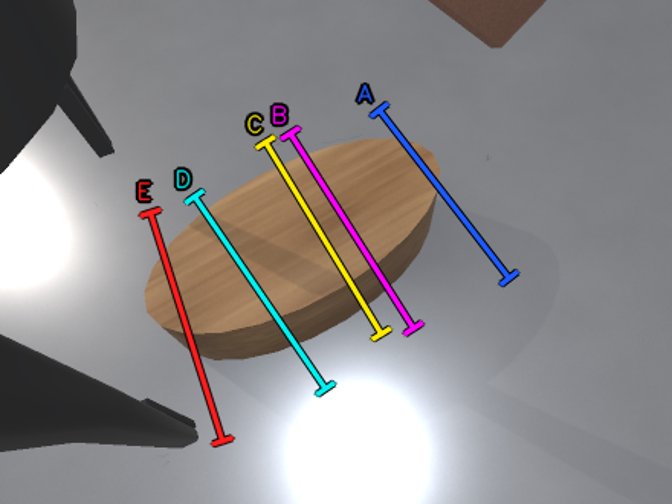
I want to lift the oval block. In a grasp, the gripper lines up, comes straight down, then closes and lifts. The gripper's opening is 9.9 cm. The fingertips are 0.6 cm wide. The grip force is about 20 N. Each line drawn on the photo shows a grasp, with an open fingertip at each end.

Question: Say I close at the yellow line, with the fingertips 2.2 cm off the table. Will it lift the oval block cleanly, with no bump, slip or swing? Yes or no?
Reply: Yes
